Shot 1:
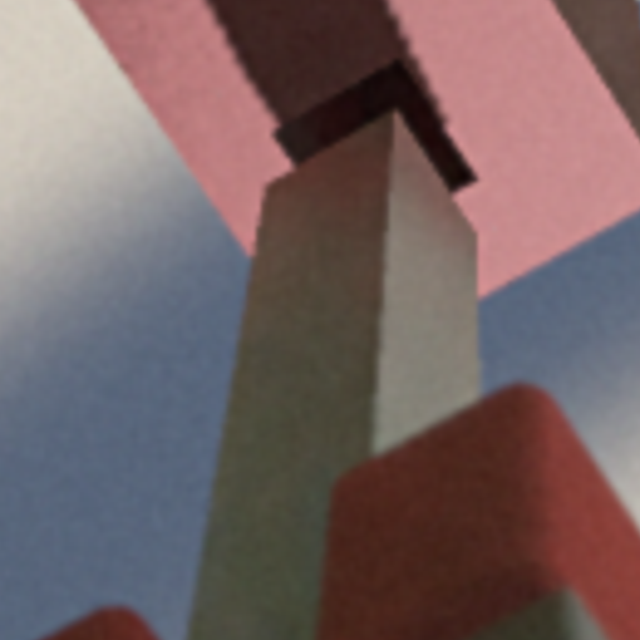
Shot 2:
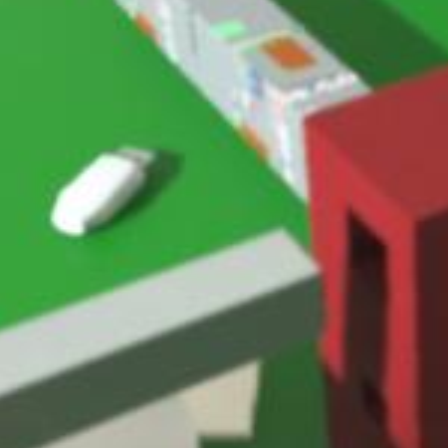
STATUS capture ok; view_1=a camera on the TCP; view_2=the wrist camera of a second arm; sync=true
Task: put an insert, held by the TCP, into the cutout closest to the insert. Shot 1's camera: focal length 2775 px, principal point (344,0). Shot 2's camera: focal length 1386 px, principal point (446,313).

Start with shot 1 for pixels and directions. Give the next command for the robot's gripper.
It's lined up and straight, so slide it straight in.
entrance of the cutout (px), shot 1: (375,156)
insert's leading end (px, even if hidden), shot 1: (371,205)
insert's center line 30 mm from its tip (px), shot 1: (351,452)
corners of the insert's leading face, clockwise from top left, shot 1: (277,184), (392,118), (463,225), (350,290)
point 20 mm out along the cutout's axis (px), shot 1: (362,295)
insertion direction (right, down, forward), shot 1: [0.04, -0.31, 0.95]
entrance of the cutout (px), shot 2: (367,256)
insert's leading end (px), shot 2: (308,279)
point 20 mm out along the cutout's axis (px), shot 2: (204,320)
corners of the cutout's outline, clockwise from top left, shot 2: (345,203), (387,245), (389,309), (349,267)
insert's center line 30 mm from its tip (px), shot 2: (44,380)
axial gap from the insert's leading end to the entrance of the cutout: 7.5 mm
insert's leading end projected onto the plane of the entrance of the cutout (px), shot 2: (367,256)
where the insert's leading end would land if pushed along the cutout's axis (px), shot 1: (375,156)
